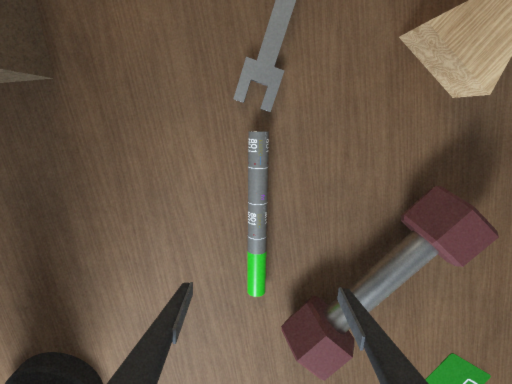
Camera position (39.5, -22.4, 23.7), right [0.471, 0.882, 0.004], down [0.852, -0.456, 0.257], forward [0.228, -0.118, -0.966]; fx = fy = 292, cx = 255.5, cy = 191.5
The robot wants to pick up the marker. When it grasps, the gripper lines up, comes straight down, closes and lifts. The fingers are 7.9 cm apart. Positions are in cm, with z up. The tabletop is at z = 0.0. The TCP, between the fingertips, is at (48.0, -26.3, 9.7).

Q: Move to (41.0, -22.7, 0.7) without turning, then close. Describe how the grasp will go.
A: It's held firmly, and lifts cleanly.
